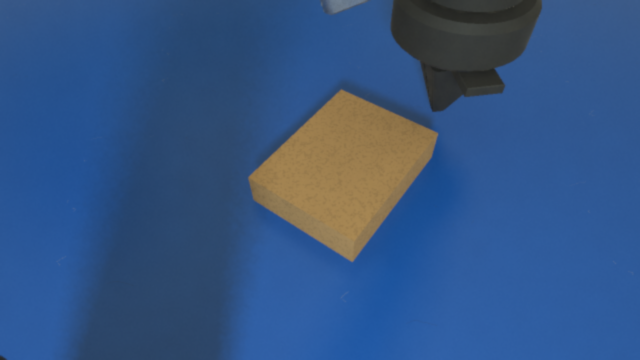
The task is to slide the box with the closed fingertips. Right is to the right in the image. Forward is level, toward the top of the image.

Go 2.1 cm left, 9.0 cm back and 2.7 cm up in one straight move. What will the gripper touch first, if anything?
The box
